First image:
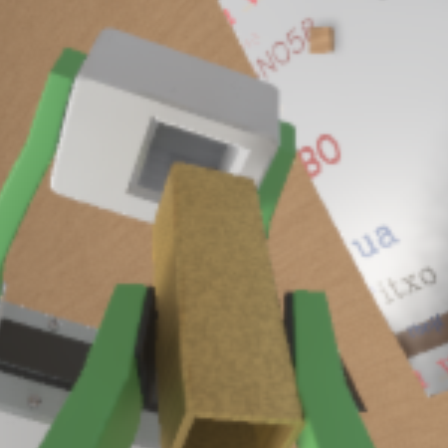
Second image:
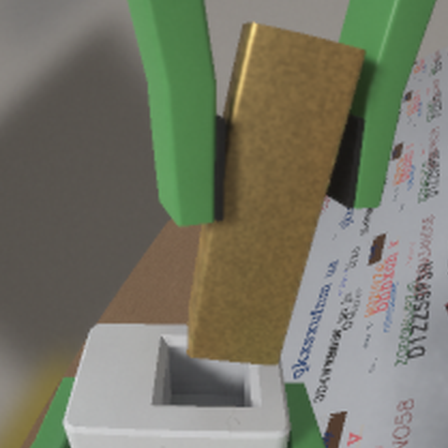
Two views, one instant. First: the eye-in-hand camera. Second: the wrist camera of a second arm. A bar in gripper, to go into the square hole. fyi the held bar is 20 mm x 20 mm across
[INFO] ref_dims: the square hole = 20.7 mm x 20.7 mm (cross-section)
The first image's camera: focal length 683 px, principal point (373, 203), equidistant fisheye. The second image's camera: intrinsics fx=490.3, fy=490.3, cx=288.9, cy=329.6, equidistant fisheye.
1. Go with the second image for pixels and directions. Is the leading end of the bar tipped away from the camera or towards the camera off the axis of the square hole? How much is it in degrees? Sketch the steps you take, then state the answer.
If it were straight, the bar would be seen about 51° from end-on
It's seen about 56° from end-on
Its tail end leans 56 - 51 = 5° away from the camera, so its leading end points towards the camera
Final answer: towards, 5°

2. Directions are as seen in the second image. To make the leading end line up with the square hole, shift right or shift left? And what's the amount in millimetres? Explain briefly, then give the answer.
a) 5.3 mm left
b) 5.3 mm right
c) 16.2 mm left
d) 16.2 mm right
Leading end at (231, 335), square hole at (207, 368)
Gap along the axis ≈ 10.2 mm
Pushed straight in, it lands at (229, 367)
Its miss has a component of 22.1 px right
Scale that way ≈ 4.14 px/mm
Offset = 22.1 / 4.14 = 5.3 mm
Final answer: a

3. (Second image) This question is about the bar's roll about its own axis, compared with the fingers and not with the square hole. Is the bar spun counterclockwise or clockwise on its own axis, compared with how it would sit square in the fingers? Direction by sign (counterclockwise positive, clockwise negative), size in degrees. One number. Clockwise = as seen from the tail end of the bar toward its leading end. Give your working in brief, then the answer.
Across its leading end, its midline runs from (187, 330) to (273, 339)
Square in the fingers, that would run from (189, 338) to (270, 332)
So it's rolled about 18° clockwise
Final answer: -18
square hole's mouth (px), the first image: (185, 172)
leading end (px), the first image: (203, 204)
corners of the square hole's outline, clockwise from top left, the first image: (157, 125), (239, 153), (212, 214), (135, 190)
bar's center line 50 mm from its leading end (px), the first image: (221, 375)
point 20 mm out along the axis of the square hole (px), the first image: (175, 227)
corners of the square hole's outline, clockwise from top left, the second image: (168, 339), (248, 341), (252, 400), (160, 399)
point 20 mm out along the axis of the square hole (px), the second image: (208, 300)
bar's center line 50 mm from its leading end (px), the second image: (280, 115)
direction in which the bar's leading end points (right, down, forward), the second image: [-0.23, 0.82, 0.53]
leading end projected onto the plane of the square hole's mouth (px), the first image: (207, 177)
